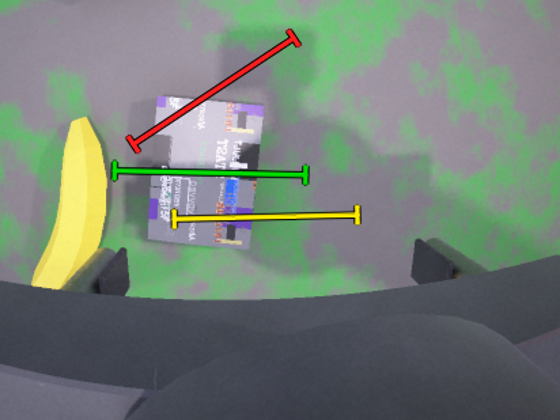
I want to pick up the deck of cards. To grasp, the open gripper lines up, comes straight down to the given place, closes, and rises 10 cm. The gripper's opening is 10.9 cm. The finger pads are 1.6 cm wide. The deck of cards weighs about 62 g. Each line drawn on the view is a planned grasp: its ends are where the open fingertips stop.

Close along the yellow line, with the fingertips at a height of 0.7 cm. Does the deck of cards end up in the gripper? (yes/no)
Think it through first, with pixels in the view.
Open fingertips: [174, 219] and [357, 214]
Way in: a finger hits the deck of cards at [150, 227].
Answer: no
